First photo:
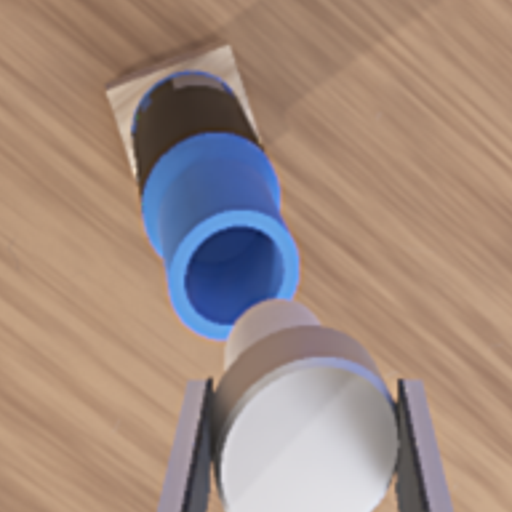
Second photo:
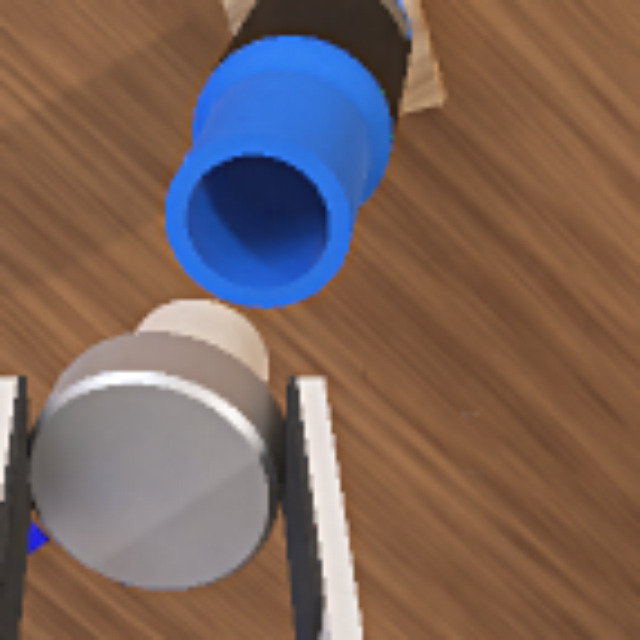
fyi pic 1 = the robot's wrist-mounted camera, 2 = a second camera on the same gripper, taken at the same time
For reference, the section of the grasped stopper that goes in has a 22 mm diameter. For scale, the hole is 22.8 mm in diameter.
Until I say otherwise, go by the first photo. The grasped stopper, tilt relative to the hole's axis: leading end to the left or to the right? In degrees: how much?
0.0°

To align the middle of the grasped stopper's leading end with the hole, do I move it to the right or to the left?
Left

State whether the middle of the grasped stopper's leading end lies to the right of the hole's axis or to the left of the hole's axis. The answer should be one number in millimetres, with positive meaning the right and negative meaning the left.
2.9

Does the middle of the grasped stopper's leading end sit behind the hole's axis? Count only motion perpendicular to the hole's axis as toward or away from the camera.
No

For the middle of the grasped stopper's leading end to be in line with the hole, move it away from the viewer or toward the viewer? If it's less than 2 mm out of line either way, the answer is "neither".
Away
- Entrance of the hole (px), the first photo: (235, 275)
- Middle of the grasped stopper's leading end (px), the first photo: (274, 347)
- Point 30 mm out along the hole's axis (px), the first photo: (257, 347)
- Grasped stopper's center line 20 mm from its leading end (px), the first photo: (296, 411)
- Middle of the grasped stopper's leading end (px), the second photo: (199, 361)
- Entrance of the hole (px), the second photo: (257, 222)
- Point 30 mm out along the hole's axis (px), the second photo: (223, 307)
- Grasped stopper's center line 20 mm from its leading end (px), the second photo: (168, 437)
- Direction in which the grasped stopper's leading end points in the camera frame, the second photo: [0.21, -0.39, 0.90]
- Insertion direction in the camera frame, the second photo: [0.21, -0.39, 0.90]
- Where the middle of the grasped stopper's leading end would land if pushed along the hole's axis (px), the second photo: (246, 246)
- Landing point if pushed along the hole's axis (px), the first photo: (242, 256)
